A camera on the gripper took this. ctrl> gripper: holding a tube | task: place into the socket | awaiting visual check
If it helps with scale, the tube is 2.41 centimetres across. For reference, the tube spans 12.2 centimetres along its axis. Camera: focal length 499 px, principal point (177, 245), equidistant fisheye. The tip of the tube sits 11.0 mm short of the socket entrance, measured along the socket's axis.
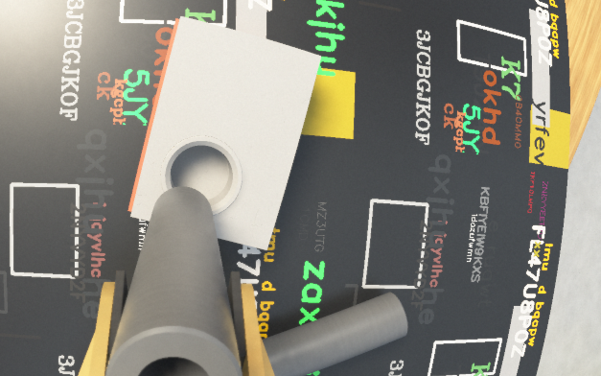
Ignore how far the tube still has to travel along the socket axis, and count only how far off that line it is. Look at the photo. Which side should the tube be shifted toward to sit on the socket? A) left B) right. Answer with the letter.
B
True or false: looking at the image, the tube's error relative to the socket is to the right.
False
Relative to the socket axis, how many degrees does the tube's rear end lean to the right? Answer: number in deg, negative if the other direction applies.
-1
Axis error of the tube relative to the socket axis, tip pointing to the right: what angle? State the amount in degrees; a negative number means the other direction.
+1
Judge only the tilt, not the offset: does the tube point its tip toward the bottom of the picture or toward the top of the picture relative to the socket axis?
Up
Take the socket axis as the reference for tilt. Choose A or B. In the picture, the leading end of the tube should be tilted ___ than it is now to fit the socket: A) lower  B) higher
A
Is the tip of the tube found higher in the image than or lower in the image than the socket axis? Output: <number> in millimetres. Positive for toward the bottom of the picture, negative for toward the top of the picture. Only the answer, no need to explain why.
+14.2
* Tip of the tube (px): (182, 215)
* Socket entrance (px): (201, 177)
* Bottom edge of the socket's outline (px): (201, 208)
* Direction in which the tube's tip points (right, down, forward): [0.02, -0.30, 0.95]
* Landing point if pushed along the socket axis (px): (182, 210)
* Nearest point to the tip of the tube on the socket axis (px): (202, 180)
